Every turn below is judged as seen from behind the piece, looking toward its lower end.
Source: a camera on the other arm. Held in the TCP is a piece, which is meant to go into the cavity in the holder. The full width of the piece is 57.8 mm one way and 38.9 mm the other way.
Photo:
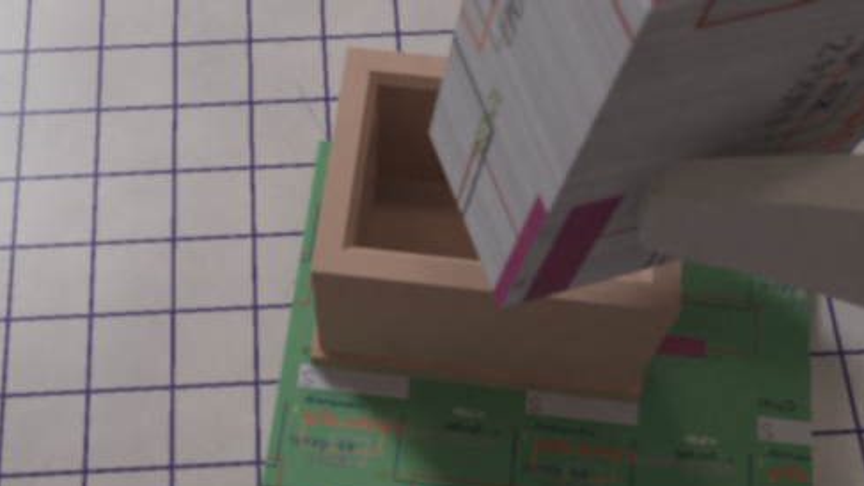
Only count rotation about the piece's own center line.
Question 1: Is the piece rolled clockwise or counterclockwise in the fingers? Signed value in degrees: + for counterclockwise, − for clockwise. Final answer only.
+26.0

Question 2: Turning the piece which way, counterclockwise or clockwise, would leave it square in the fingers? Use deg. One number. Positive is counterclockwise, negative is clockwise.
-26.0
